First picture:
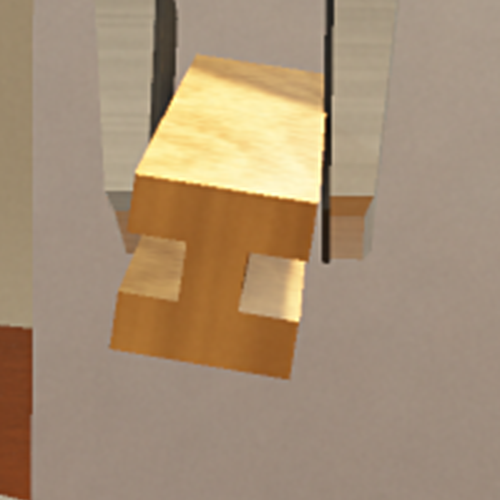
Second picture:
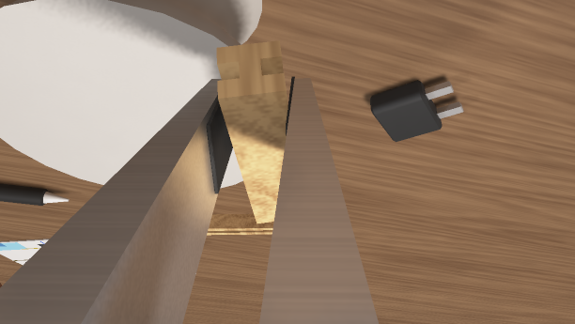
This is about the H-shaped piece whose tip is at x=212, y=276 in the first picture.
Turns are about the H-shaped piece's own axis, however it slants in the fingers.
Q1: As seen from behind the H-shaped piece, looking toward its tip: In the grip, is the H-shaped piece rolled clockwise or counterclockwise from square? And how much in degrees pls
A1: counterclockwise, 8°

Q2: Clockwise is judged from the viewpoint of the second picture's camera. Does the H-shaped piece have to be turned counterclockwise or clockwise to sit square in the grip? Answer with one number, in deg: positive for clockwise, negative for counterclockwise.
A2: 8

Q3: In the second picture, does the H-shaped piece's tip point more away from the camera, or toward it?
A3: away

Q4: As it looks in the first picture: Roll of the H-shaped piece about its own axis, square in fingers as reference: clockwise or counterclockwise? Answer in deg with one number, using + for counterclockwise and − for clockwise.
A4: -8
